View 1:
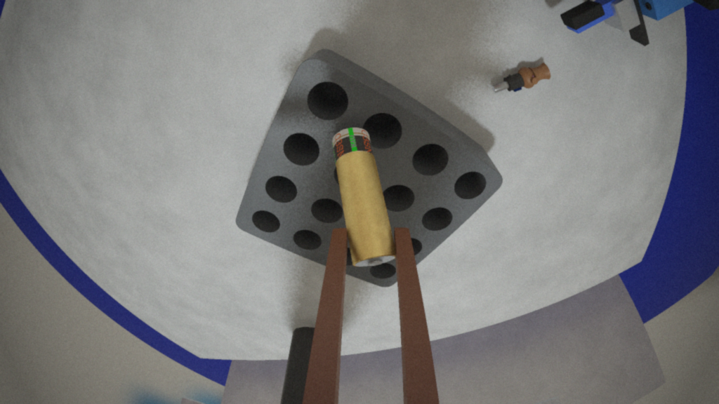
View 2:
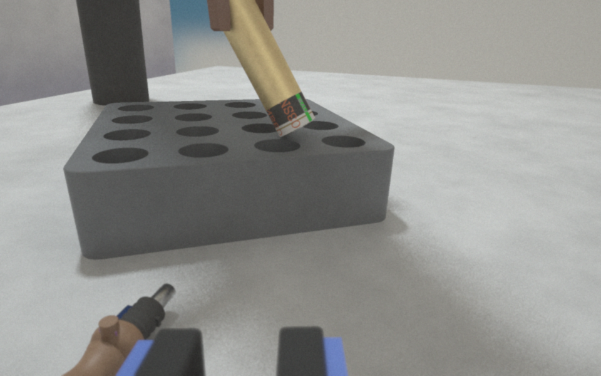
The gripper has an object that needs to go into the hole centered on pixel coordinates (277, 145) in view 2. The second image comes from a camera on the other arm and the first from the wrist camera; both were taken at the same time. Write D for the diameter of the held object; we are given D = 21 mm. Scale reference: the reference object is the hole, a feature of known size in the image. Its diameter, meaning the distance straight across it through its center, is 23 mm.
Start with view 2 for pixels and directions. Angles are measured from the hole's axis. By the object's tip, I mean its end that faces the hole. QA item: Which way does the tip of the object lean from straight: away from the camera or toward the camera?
The tip leans 11.3° toward the camera.
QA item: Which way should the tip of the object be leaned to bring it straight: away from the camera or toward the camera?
The tip should be leaned 11.3° away from the camera.
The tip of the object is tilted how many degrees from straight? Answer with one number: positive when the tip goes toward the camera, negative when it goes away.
+11.3°
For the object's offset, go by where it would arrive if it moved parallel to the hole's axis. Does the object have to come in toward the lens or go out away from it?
in
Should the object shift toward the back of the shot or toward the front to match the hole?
Toward the front
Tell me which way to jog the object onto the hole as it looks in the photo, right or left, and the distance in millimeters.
Left, 10 millimeters
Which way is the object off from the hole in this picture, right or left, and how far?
Right, 10 mm
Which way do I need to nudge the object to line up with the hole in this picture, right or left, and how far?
Left, 10 mm
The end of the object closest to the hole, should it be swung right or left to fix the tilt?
It should be swung left.
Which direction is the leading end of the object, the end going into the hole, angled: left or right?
right
